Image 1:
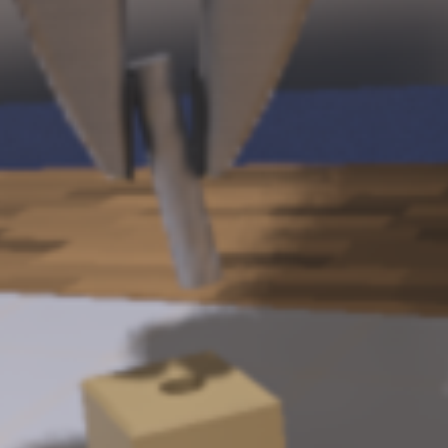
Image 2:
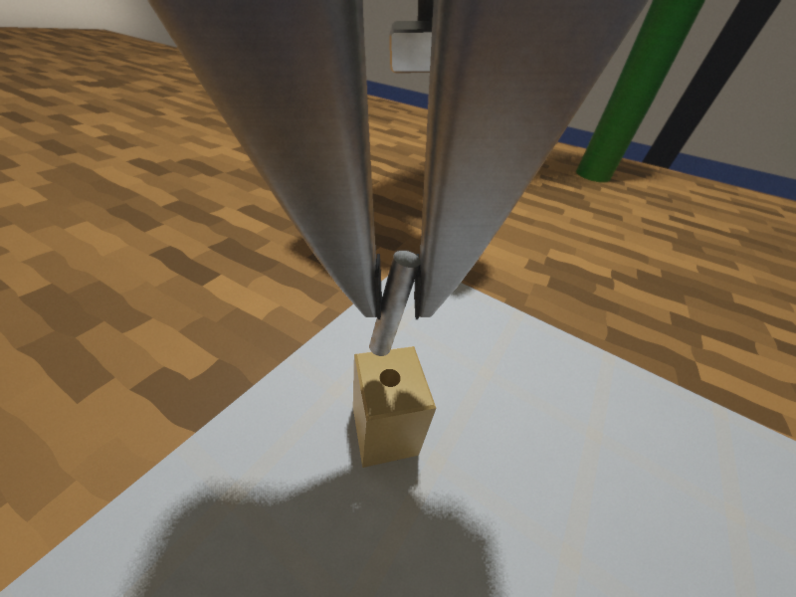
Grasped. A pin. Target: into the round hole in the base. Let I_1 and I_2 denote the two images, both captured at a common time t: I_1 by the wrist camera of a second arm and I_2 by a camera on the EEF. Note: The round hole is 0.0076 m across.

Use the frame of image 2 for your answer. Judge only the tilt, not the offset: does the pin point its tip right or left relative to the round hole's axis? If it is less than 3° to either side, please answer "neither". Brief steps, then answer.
Tip at (379, 347)
30 mm back along its center line: (401, 276)
If it were straight, that would be at (387, 274)
The difference has a component of 14.0 px right
At about 3.82 px/mm, that's 14.0 / 3.82 = 3.7 mm
Its back end leans asin(3.7 / 30) = 7° that way, so its tip points left
Answer: left
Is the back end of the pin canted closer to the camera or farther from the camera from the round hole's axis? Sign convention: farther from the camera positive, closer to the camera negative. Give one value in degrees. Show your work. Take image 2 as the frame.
If it were straight, the pin would be seen about 39° from end-on
It's seen about 40° from end-on
Its back end leans 40 - 39 = 1° farther from the camera, so its tip points closer to the camera
Answer: +1
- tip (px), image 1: (201, 280)
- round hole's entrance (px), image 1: (182, 385)
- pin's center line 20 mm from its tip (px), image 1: (171, 159)
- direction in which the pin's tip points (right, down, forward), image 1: [0.24, 0.95, 0.20]
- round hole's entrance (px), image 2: (390, 377)
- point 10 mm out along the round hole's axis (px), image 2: (392, 360)
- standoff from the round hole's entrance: 16.7 mm
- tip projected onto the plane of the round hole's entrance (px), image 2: (376, 376)
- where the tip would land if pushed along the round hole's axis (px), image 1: (212, 381)
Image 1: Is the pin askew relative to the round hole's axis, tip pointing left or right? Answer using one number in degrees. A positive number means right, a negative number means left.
+7
